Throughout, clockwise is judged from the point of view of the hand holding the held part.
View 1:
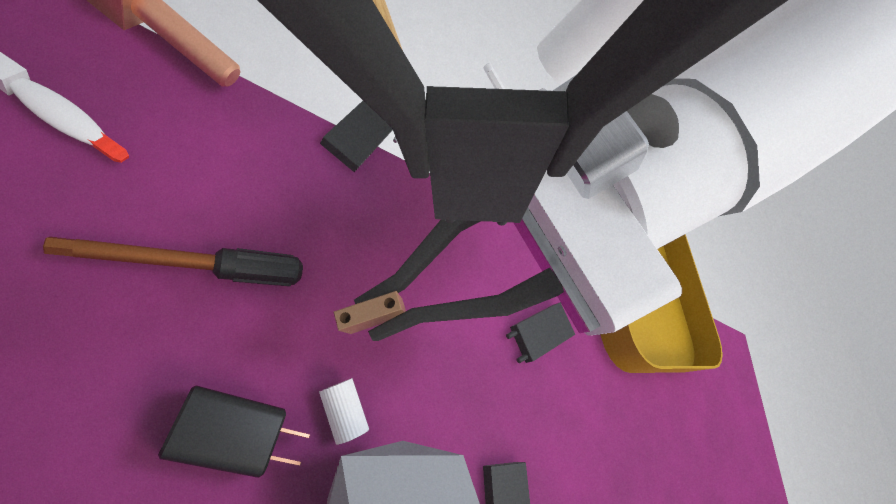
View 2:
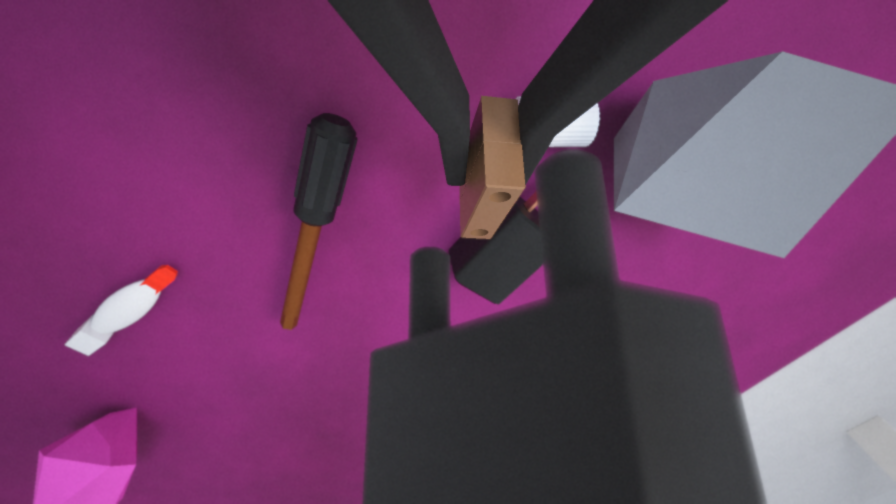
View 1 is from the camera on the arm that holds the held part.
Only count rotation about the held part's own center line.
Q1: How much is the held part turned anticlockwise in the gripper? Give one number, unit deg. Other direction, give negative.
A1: -3
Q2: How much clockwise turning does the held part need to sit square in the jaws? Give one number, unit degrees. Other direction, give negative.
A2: -3
